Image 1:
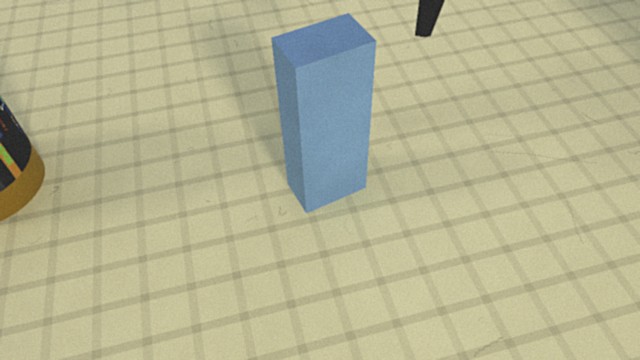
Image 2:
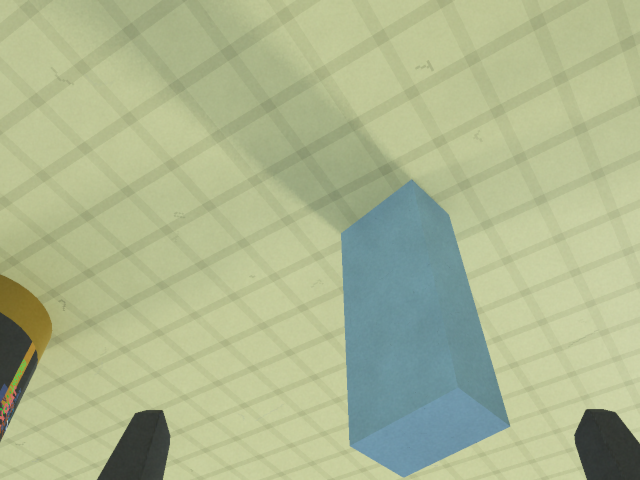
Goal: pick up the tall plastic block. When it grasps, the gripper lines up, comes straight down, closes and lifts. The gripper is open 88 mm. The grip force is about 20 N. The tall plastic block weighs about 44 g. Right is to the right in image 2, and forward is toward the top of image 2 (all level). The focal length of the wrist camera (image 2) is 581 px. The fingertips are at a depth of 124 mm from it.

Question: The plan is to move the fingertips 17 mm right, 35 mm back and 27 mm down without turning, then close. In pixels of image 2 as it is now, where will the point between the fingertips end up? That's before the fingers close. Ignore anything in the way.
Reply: [419, 412]

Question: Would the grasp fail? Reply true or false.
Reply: true

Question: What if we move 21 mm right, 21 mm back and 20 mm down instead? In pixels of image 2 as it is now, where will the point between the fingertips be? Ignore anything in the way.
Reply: [443, 402]

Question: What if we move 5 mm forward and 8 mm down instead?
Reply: [371, 379]

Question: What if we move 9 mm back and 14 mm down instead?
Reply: [366, 394]

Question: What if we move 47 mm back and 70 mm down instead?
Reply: [352, 329]

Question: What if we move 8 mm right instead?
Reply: [409, 423]

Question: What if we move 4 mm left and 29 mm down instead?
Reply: [350, 324]

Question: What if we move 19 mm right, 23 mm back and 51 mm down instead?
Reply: [418, 322]
